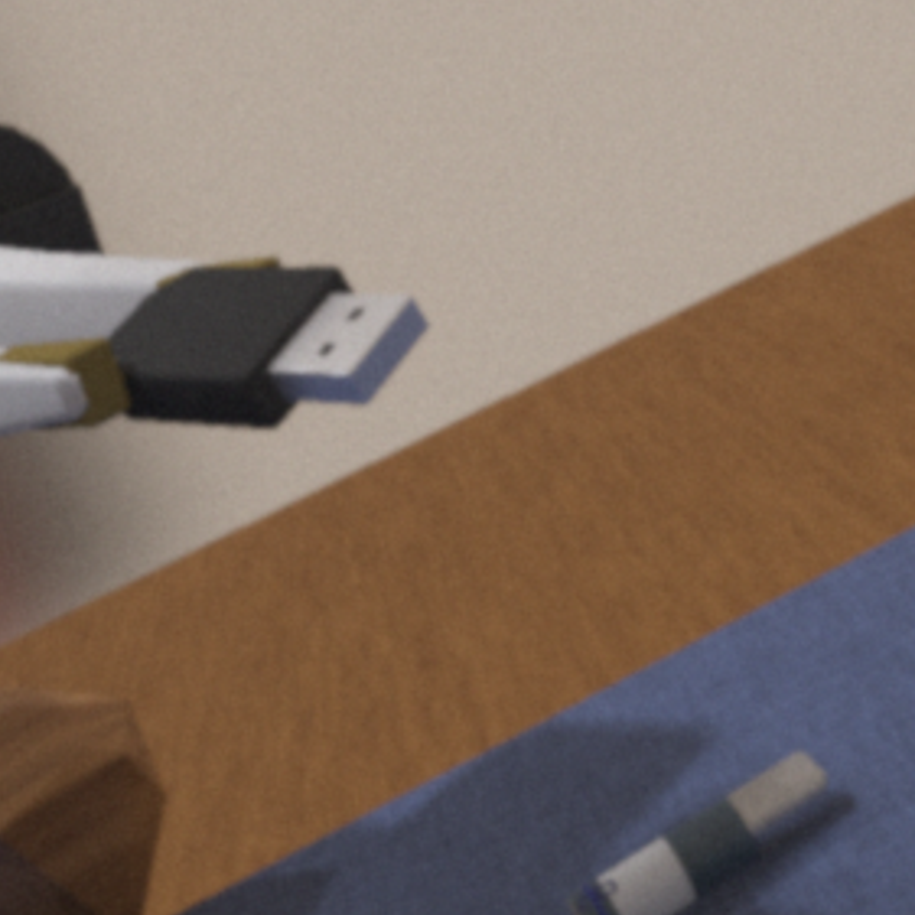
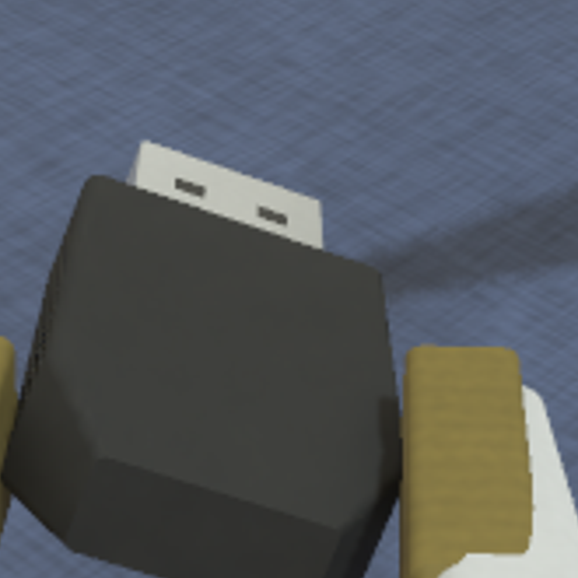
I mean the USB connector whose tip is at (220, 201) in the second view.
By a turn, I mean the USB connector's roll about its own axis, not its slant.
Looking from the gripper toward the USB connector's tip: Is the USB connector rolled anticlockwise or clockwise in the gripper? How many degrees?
Clockwise, 19.7 degrees
